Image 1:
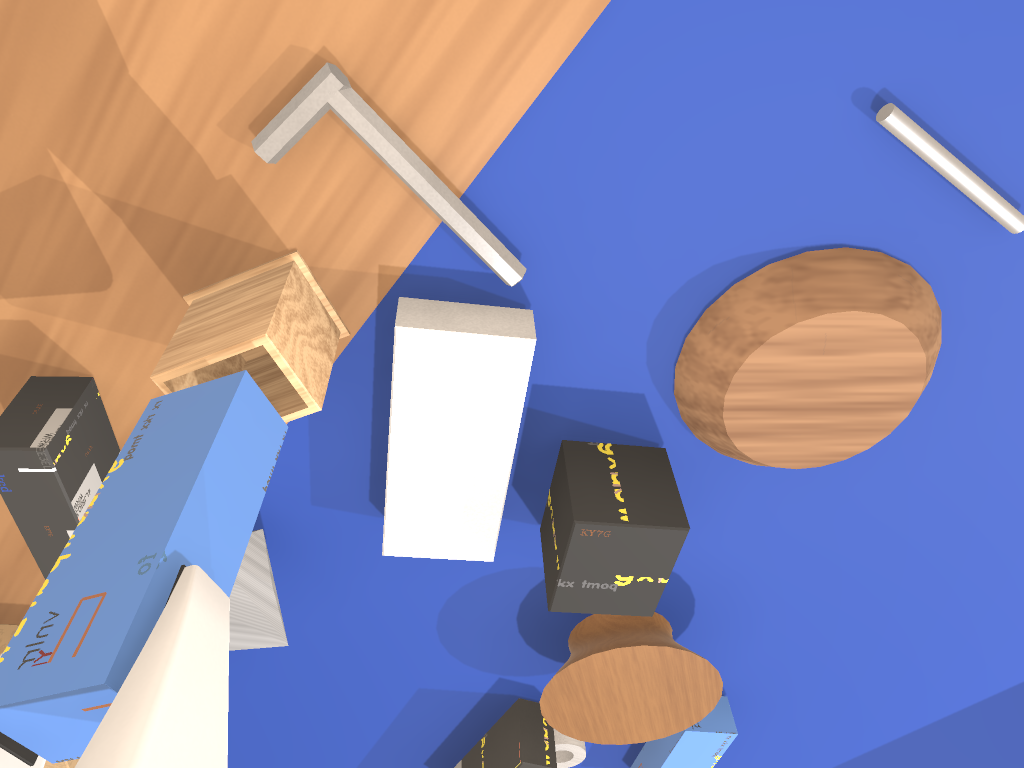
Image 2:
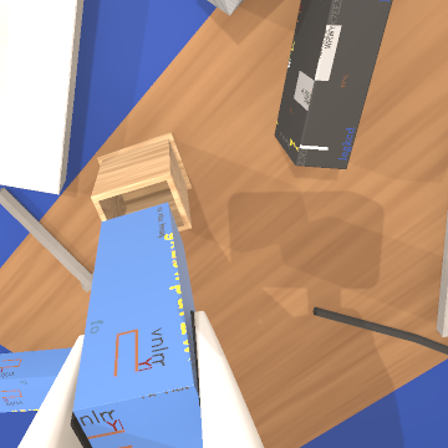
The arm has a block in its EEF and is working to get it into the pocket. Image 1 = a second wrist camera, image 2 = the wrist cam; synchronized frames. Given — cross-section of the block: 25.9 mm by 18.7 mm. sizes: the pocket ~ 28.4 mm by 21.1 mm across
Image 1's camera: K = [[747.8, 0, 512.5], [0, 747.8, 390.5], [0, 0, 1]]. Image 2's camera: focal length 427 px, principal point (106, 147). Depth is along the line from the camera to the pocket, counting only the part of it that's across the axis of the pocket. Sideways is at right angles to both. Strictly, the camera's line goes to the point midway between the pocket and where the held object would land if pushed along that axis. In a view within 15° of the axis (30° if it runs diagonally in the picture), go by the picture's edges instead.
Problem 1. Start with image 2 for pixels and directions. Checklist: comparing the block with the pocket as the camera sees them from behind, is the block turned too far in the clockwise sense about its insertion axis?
Yes
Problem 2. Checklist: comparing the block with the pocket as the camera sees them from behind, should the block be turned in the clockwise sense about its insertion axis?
No
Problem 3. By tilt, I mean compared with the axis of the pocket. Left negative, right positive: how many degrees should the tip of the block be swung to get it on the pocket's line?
3°
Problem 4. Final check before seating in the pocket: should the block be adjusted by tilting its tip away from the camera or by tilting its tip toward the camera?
It should be adjusted by tilting its tip 2° toward the camera.
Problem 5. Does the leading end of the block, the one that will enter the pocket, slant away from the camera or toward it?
away
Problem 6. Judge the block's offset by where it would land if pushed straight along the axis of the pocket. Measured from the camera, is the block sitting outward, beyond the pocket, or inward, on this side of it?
Outward
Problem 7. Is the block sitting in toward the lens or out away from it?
out
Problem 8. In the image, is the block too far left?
No
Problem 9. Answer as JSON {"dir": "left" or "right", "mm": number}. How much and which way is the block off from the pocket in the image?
{"dir": "right", "mm": 1.0}
